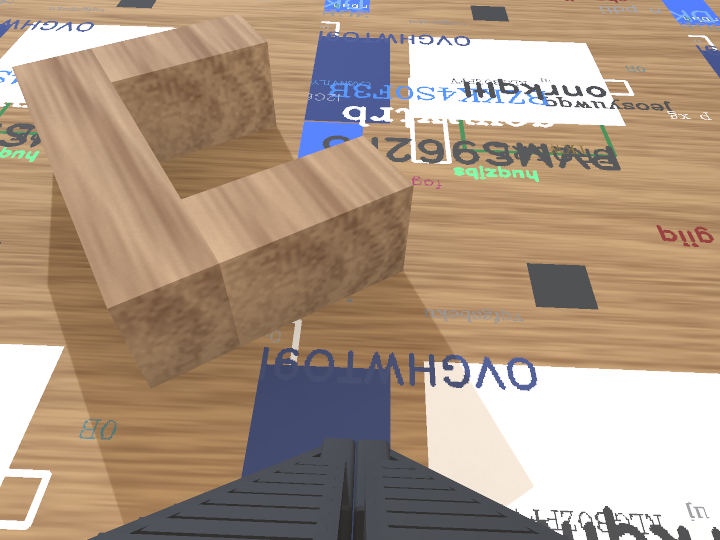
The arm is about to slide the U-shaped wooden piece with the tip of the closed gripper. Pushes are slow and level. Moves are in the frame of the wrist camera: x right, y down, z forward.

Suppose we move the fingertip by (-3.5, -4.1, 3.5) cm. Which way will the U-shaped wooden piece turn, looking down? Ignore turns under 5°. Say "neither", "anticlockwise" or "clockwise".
neither
